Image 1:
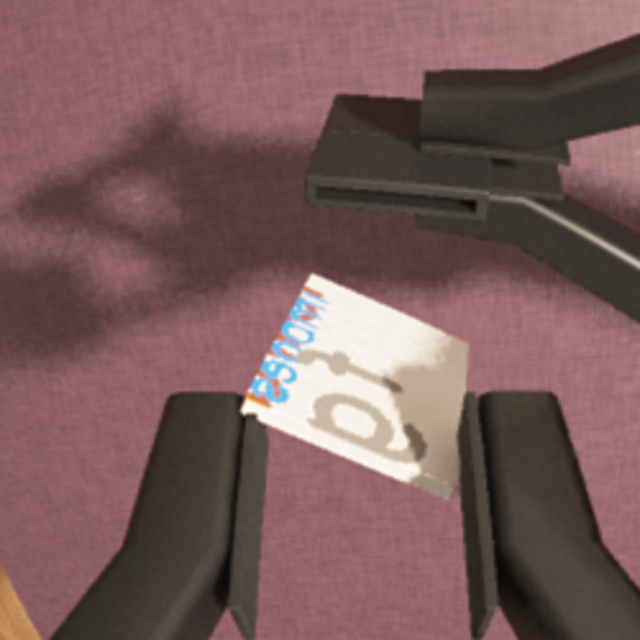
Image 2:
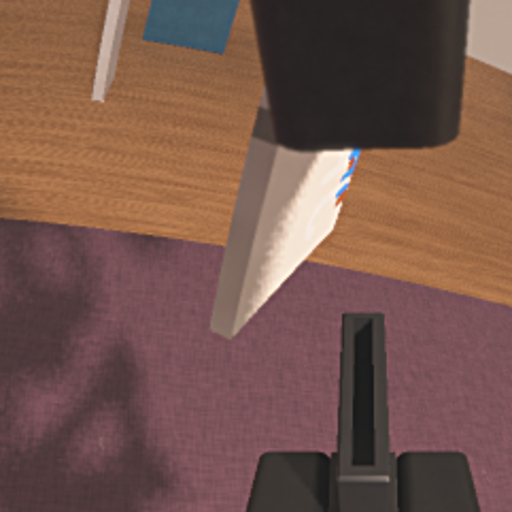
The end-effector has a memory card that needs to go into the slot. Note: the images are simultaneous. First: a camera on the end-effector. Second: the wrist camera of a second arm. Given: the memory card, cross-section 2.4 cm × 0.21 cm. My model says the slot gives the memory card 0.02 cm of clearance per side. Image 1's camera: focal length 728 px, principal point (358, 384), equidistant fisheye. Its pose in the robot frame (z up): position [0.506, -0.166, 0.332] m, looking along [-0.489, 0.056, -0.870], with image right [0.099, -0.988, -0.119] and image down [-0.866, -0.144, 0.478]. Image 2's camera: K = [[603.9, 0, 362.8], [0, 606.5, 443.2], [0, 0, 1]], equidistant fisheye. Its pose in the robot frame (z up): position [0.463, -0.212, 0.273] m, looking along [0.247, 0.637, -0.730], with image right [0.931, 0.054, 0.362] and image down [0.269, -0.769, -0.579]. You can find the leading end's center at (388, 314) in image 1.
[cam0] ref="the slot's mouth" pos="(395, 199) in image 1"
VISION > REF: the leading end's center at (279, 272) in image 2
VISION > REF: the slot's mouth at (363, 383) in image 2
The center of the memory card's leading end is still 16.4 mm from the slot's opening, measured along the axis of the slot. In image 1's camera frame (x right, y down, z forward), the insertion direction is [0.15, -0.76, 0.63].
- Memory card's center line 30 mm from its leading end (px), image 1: (352, 439)
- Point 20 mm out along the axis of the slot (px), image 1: (378, 288)
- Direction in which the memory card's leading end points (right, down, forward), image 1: [0.16, -0.52, 0.84]
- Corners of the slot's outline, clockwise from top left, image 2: (354, 318), (372, 318), (375, 466), (351, 466)
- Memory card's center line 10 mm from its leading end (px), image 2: (305, 183)
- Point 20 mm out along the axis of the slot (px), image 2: (363, 234)
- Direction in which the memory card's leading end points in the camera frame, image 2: [-0.31, 0.62, 0.72]
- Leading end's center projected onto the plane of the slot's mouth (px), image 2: (292, 389)
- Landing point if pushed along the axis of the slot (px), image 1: (400, 242)

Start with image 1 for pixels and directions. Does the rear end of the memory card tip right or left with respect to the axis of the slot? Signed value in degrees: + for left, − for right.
3

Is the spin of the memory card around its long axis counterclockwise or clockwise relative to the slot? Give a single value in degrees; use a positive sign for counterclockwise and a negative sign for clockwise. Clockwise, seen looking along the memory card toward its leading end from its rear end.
-19

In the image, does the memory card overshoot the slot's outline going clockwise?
Yes.

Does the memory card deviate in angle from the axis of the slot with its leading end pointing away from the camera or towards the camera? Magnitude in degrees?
Away, 18 degrees

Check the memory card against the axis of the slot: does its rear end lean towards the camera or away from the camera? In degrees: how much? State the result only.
Towards, 18 degrees

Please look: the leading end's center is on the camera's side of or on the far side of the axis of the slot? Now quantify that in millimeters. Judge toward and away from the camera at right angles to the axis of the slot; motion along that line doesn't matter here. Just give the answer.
Far side, 8.0 mm

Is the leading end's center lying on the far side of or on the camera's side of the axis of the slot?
Far side

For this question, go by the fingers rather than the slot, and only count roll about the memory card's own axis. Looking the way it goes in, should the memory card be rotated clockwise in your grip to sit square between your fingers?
No

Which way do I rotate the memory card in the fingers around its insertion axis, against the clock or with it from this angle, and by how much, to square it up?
Against the clock, 22°
